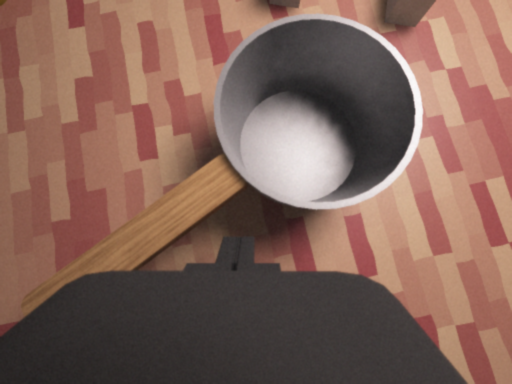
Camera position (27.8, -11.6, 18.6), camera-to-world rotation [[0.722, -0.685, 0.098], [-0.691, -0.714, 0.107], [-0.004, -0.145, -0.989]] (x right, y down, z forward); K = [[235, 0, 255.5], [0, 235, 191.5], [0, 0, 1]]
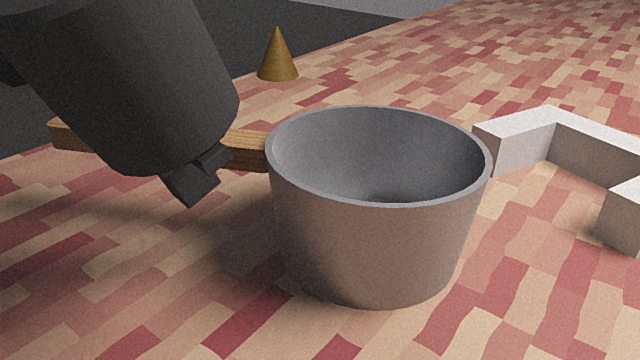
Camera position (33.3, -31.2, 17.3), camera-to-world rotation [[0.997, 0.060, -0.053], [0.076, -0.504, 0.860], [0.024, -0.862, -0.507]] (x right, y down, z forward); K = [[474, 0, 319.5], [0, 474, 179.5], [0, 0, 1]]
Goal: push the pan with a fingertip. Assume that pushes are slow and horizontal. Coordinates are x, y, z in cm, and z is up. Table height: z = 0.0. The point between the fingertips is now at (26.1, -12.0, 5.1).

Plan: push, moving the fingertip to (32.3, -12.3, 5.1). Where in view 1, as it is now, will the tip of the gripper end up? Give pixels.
(320, 181)

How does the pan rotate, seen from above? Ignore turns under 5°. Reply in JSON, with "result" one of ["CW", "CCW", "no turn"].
{"result": "CCW"}
